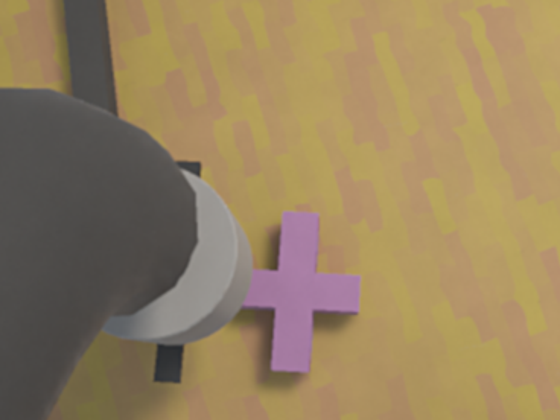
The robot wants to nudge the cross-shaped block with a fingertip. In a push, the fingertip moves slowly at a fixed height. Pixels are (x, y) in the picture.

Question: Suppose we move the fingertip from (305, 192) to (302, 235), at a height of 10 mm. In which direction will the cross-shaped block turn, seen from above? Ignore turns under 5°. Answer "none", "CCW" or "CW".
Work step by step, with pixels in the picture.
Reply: In the picture, it goes mostly down.
The center of mass is at (296, 292).
The push's line passes through the center of mass.
Pushing down, through the center of mass, slides it with almost no turn.
Answer: none
